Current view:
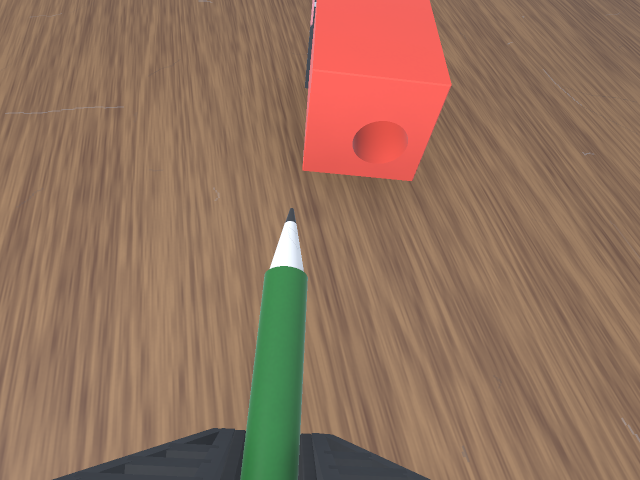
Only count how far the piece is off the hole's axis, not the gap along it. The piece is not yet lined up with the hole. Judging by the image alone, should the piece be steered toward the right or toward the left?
Toward the right

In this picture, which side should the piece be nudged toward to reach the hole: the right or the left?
It should be nudged toward the right.

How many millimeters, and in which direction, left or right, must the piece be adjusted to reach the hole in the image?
26.5 mm, right

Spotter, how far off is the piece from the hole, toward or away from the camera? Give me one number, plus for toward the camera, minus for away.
-2.3 mm

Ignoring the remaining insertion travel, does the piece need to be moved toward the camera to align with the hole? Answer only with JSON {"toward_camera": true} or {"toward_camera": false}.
{"toward_camera": true}

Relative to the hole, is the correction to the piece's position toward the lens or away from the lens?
Toward the lens
